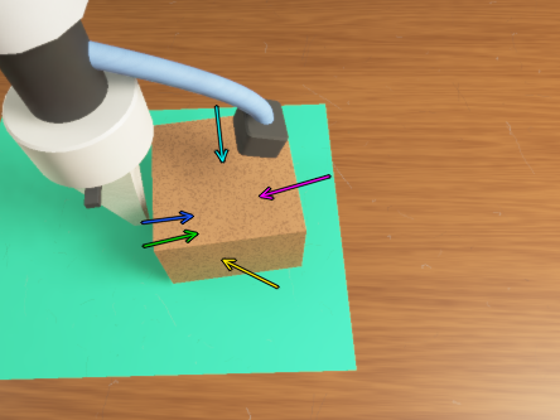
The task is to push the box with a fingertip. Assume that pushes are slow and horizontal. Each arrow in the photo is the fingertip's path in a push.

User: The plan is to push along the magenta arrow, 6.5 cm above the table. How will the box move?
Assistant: It slides, and turns clockwise by about 10° (seen from above).
